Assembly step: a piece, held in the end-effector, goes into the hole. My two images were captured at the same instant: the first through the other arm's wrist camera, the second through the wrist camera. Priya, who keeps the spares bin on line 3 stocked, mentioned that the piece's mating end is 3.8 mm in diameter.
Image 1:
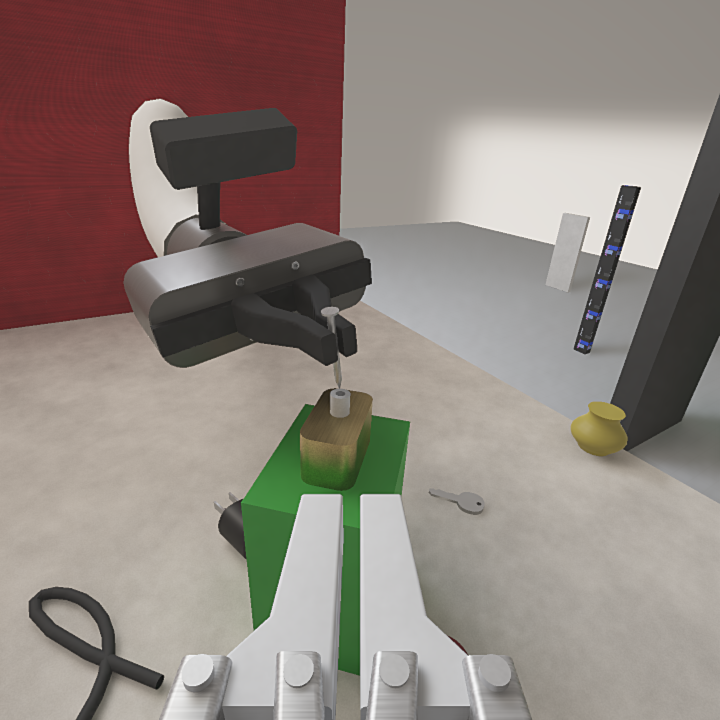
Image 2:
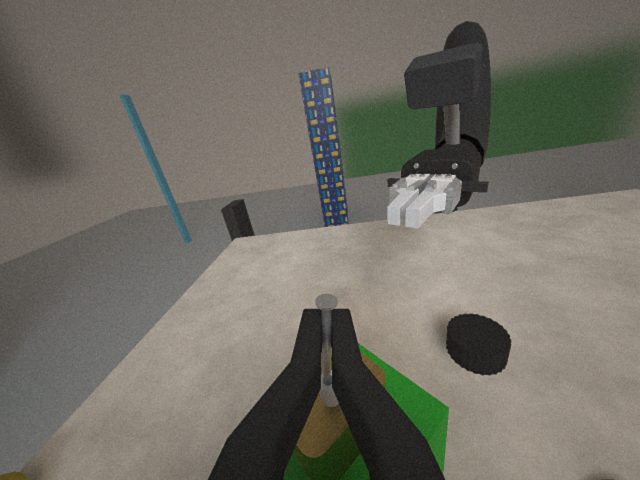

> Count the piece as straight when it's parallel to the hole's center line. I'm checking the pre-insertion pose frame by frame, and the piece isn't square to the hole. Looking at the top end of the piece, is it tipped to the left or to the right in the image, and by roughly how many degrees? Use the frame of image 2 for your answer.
To the right, about 9°
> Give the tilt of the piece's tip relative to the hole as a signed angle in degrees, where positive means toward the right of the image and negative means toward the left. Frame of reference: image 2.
-9°
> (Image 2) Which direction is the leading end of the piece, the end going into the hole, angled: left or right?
left
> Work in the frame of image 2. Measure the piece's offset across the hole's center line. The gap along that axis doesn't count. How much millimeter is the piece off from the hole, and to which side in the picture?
0.7 mm to the left
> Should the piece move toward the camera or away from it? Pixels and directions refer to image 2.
away
